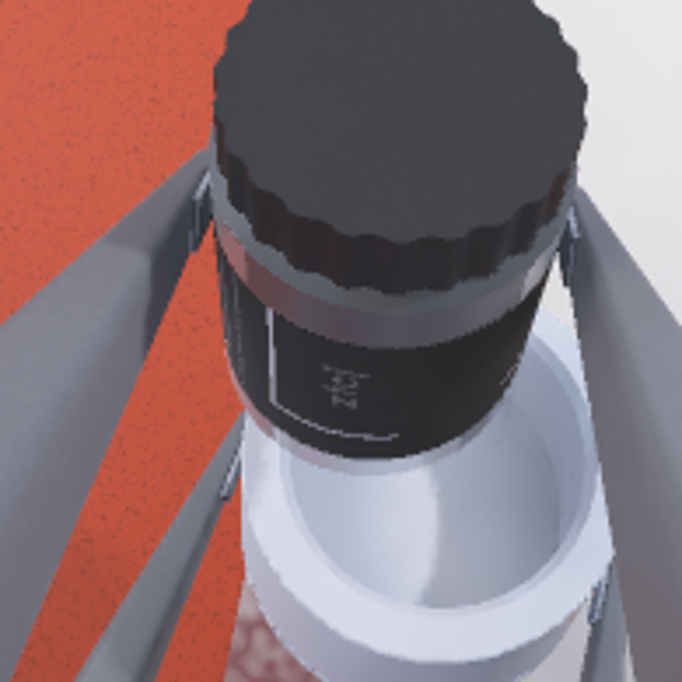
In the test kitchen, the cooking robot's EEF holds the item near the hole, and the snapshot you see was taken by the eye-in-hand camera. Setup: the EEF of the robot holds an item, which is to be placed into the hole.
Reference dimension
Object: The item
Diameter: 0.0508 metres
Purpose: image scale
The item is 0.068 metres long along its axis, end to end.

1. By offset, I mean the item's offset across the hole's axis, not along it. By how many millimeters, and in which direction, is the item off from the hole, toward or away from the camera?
2 mm away from the camera
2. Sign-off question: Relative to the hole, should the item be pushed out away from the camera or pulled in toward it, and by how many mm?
In toward the camera, 2 mm
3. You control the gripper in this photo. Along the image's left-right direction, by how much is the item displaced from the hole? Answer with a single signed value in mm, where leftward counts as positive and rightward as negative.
+16 mm
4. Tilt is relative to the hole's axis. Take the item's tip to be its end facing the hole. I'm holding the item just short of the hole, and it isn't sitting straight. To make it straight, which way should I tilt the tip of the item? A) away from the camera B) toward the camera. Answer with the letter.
B
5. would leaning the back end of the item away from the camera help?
yes
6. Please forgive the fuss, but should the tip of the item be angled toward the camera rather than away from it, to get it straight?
Yes
